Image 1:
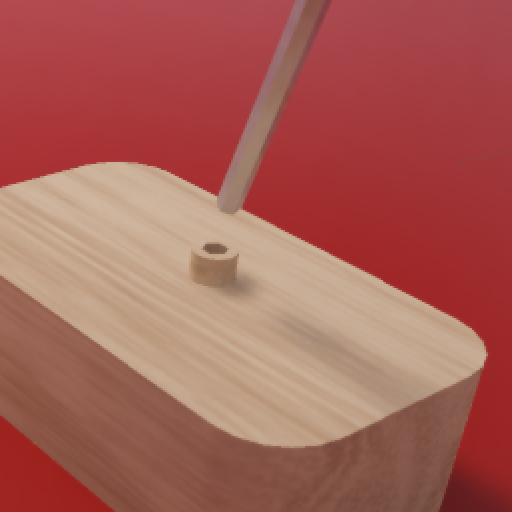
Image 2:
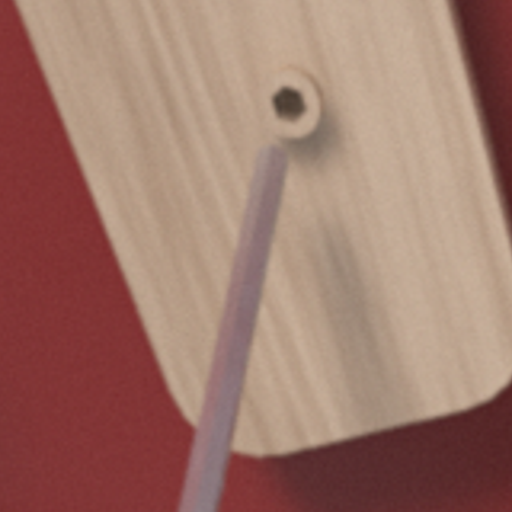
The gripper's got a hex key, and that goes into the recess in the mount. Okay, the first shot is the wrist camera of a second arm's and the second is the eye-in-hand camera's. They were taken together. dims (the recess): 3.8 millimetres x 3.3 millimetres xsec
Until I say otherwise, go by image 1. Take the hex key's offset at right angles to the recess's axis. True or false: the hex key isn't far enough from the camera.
True
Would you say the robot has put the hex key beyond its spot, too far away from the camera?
No
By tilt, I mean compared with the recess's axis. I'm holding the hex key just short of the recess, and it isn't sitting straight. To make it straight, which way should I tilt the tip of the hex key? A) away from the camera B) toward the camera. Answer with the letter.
B
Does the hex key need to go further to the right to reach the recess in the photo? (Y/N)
N
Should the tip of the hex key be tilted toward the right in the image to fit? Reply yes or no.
yes
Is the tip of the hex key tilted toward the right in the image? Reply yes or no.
no
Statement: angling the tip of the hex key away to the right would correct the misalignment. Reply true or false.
true
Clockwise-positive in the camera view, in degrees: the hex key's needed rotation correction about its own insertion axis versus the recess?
-19°
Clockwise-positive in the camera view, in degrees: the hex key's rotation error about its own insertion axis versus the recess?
19°
